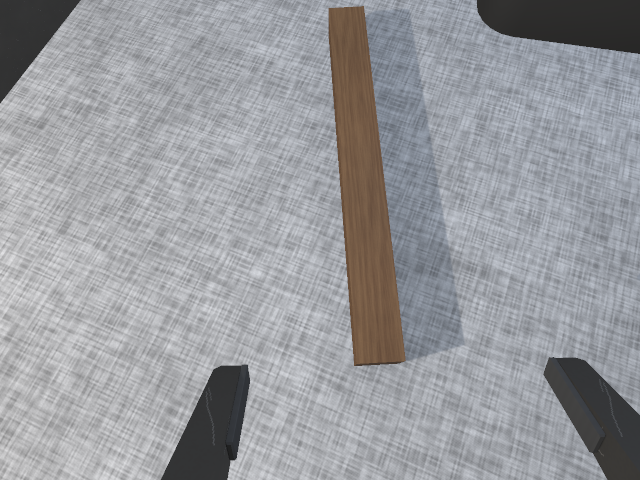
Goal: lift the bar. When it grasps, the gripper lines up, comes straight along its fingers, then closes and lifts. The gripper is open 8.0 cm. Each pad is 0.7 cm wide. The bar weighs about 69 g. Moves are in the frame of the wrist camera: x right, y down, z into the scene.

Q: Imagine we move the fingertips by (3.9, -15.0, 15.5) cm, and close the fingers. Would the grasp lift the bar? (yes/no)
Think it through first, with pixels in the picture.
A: Open fingertips: (350, 62) and (475, 58)
Their height above the table: 1.4 cm
Way in: a finger hits the bar at (351, 71).
Answer: no

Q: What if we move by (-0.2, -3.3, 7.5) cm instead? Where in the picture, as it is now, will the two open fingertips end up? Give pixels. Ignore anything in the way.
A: (274, 245) and (450, 241)

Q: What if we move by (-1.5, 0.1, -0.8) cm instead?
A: (183, 385) and (503, 378)
